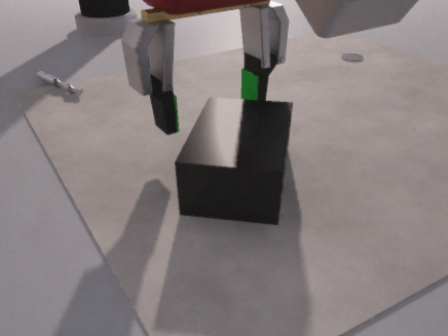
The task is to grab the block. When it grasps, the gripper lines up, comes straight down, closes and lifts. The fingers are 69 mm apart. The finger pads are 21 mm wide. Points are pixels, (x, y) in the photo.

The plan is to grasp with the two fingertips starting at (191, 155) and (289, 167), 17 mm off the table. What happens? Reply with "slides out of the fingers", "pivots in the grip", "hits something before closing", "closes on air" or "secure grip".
secure grip
